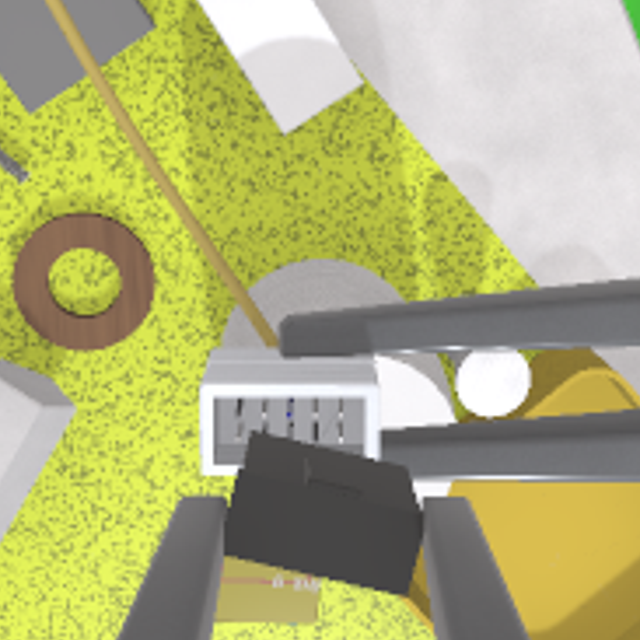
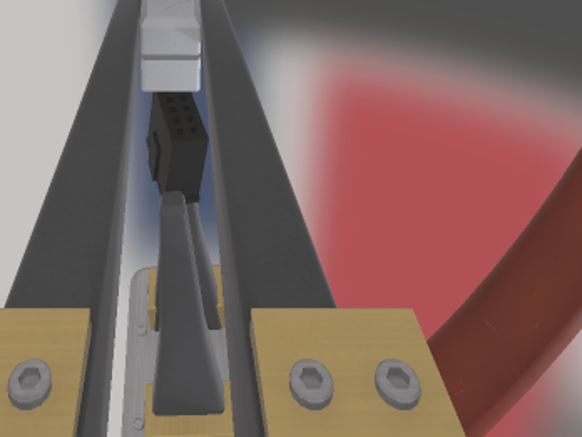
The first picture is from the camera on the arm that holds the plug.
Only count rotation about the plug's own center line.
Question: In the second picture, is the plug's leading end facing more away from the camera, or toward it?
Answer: toward
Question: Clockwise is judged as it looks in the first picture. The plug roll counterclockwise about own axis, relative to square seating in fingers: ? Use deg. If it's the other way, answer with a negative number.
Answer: -14
